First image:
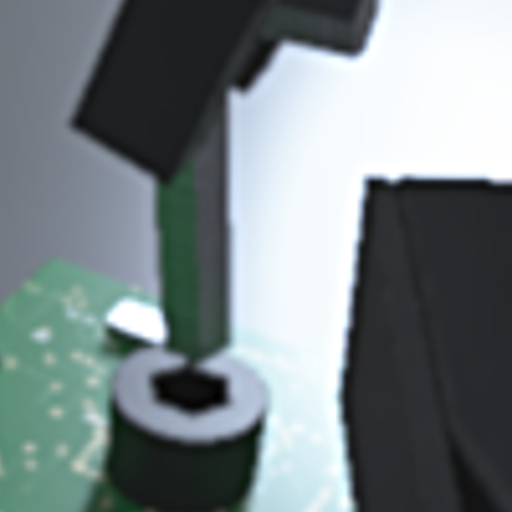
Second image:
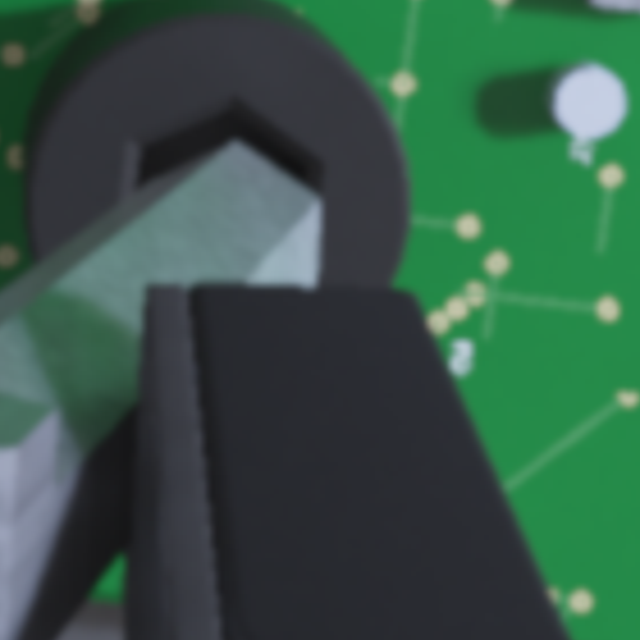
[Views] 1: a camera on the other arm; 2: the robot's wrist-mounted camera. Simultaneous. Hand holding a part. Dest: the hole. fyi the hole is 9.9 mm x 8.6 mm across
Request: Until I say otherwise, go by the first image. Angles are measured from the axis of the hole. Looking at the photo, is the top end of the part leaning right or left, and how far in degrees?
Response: Left, 6°
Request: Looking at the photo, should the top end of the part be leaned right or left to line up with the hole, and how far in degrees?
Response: Right, 6°
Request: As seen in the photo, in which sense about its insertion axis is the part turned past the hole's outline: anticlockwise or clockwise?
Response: anticlockwise
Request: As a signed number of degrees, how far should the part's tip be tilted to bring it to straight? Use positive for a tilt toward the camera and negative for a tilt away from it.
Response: +14°
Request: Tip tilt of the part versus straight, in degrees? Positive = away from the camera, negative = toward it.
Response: +14°
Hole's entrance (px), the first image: (190, 389)
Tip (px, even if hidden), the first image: (196, 337)
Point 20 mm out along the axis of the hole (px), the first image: (207, 254)
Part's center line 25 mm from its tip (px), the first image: (191, 191)
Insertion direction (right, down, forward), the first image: [-0.09, 0.90, 0.43]
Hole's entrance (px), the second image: (219, 207)
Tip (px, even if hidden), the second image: (232, 239)
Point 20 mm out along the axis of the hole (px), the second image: (257, 298)
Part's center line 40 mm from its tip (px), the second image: (29, 438)
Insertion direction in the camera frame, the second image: [-0.02, -0.12, 0.99]
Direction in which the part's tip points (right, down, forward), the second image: [0.23, -0.08, 0.97]
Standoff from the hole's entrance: 7.8 mm
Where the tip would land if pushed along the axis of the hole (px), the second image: (219, 207)
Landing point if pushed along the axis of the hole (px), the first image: (190, 389)
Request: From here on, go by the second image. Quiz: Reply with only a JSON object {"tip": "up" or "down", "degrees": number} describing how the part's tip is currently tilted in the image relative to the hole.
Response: {"tip": "down", "degrees": 2}
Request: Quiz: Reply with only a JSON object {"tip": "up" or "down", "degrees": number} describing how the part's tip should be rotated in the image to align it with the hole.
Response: {"tip": "up", "degrees": 2}
